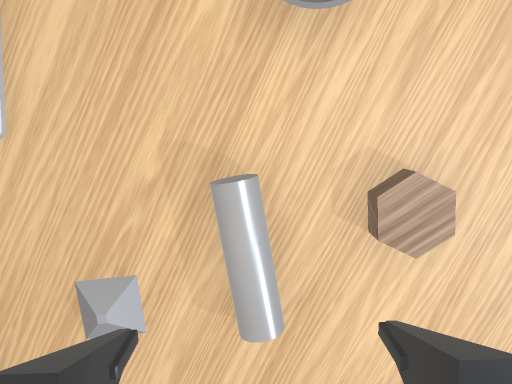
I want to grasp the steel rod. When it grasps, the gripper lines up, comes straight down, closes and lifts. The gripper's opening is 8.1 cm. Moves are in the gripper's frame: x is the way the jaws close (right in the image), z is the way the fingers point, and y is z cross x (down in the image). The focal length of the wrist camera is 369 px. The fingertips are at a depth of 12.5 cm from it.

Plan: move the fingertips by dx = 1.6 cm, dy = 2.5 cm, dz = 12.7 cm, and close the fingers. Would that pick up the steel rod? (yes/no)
no

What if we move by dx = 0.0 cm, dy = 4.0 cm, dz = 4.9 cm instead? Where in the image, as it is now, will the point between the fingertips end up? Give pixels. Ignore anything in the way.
(258, 351)

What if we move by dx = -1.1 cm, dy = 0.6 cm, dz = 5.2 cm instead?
(233, 284)

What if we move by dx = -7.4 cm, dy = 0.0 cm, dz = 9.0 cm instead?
(127, 251)

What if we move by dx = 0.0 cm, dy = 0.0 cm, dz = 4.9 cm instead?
(256, 274)

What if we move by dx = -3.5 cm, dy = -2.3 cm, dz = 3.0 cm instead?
(169, 243)

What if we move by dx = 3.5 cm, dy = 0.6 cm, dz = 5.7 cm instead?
(326, 277)

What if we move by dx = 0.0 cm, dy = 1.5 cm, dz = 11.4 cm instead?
(256, 257)

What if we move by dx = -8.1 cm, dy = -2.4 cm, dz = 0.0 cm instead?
(9, 270)
